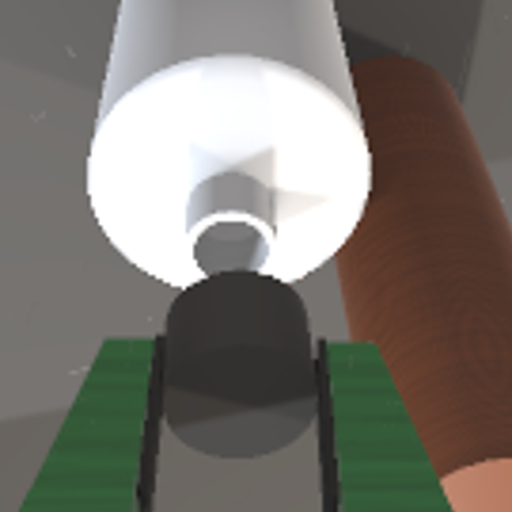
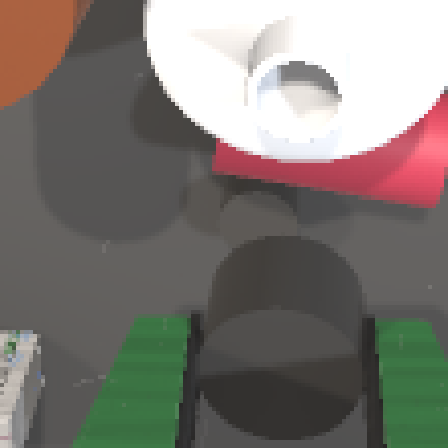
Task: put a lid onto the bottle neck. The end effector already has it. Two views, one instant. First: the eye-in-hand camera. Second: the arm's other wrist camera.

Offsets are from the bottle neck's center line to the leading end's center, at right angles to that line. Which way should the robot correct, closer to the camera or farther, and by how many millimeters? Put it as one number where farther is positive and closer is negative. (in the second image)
-10.8 mm
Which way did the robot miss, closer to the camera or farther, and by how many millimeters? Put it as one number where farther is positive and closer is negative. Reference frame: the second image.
+10.8 mm
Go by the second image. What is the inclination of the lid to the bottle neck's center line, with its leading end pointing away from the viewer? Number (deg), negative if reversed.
+2.1
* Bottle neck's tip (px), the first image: [231, 250]
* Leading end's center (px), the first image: [236, 324]
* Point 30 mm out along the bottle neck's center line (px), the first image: [233, 403]
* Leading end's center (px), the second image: [287, 297]
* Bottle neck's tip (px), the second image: [298, 98]
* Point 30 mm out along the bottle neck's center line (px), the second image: [290, 246]
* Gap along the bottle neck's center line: 27.0 mm
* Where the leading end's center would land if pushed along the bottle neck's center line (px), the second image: [294, 159]
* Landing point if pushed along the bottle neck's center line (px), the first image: [233, 196]
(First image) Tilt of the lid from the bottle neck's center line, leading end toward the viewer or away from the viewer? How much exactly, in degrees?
Toward, 2.2 deg
